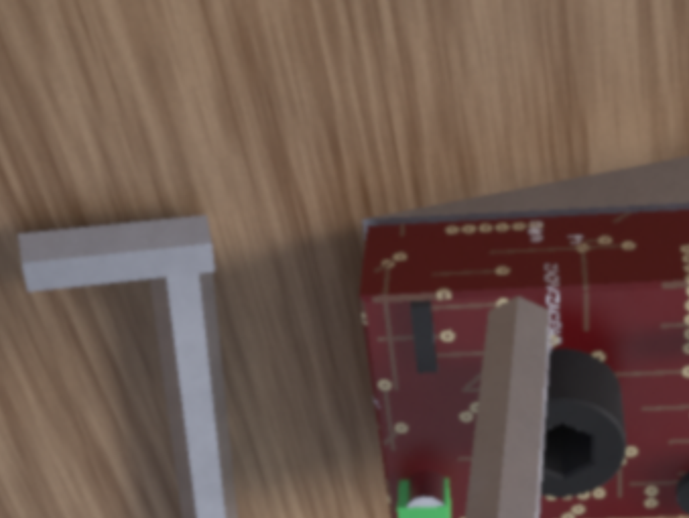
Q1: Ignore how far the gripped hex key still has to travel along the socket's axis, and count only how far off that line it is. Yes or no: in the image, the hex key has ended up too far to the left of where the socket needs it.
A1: Yes

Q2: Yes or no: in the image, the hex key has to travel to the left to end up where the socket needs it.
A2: No

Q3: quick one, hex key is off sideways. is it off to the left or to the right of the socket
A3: to the left

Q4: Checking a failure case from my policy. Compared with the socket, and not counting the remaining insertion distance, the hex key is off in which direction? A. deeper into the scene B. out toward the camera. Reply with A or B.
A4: B

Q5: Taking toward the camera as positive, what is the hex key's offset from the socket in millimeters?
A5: 21 mm

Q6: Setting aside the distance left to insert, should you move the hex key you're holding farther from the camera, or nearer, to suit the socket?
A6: Farther

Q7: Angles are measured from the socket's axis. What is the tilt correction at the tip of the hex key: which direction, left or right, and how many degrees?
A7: Left, 4°
